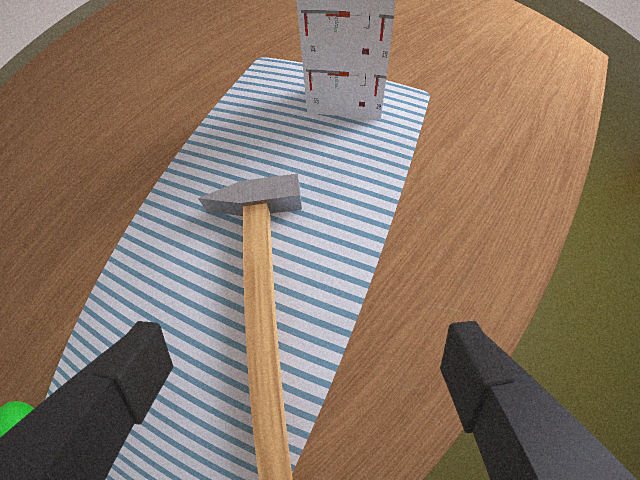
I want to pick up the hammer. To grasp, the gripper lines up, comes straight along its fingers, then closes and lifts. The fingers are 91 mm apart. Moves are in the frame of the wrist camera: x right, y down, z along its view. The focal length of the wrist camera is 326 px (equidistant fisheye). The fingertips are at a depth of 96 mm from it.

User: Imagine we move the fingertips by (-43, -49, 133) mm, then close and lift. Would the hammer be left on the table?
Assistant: Yes.
